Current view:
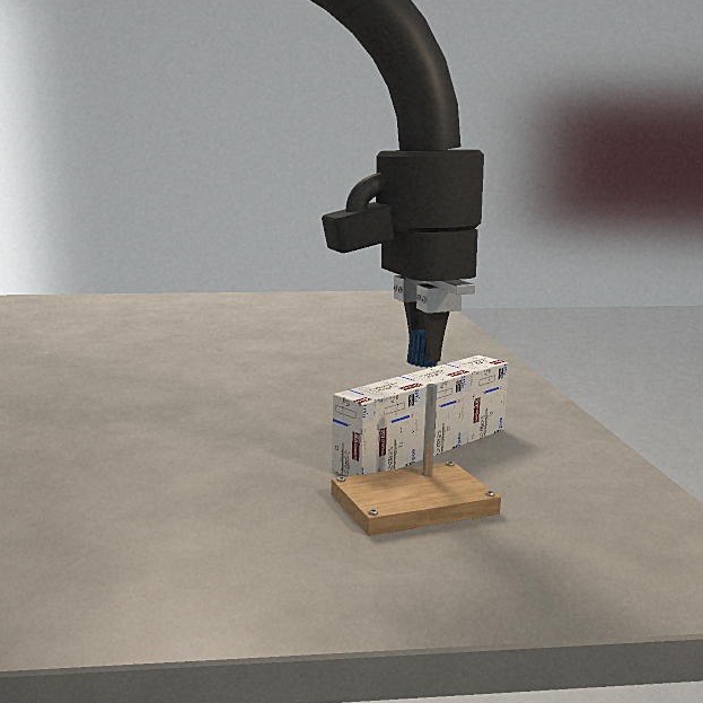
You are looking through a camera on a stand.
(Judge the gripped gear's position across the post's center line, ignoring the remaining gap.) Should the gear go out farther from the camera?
No

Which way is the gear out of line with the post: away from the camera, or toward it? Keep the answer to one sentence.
It is out of line away from the camera.

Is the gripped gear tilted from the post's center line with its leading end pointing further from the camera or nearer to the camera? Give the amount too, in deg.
Further, 1 degree

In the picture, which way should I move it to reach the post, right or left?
right

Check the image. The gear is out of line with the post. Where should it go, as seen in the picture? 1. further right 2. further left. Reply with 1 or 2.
1

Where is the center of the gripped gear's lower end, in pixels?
(422, 363)

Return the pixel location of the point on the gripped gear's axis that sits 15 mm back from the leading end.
(424, 342)

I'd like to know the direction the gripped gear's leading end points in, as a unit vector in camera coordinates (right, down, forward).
[-0.07, 0.95, 0.31]

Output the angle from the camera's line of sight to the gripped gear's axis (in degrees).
74 degrees

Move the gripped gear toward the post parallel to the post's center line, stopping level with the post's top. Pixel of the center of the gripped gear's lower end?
(421, 381)
